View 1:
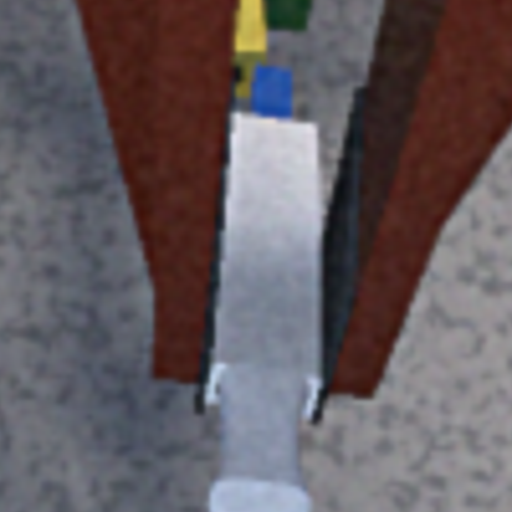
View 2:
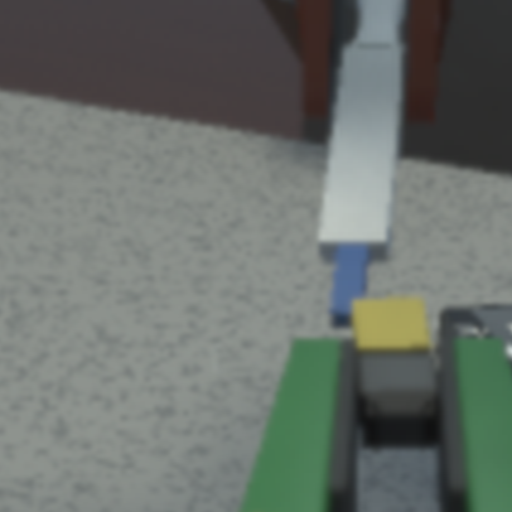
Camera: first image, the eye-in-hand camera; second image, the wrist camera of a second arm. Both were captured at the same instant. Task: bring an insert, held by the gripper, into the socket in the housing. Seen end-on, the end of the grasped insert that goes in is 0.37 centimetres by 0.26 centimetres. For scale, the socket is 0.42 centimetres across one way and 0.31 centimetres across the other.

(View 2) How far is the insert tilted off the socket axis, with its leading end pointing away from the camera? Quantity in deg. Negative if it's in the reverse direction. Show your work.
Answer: Leading end at [345, 320]
50 mm back along its center line: [375, 59]
If it were straight, that would be at [332, 161]
The difference has a component of 104.1 px closer to the camera
At about 6.71 px/mm, that's 104.1 / 6.71 = 15.5 mm
Its tail end leans asin(15.5 / 50) = 18° that way, so its leading end points farther from the camera
Final answer: +18

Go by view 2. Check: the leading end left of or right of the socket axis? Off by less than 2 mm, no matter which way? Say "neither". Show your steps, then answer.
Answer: Leading end at [345, 320], socket at [387, 324]
Gap along the axis ≈ 0.8 mm
Pushed straight in, it lands at [346, 323]
Its miss has a component of 41.0 px left
Scale that way ≈ 8.43 px/mm
Offset = 41.0 / 8.43 = 4.9 mm
Final answer: left

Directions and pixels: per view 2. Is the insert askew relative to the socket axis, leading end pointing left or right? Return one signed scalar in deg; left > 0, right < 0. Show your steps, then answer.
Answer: Leading end at [345, 320]
50 mm back along its center line: [375, 59]
If it were straight, that would be at [332, 161]
The difference has a component of 53.2 px right
At about 7.07 px/mm, that's 53.2 / 7.07 = 7.5 mm
Its tail end leans asin(7.5 / 50) = 9° that way, so its leading end points left
Final answer: +9
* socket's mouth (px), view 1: [221, 74]
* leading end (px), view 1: [271, 78]
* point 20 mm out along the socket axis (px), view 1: [234, 233]
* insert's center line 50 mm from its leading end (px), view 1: [262, 385]
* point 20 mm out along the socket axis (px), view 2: [378, 253]
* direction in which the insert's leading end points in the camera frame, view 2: [-0.06, 0.75, -0.66]
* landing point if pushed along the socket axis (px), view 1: [271, 72]

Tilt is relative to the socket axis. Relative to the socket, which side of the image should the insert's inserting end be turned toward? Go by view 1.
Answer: Left

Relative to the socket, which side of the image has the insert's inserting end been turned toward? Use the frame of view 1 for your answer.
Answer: Right
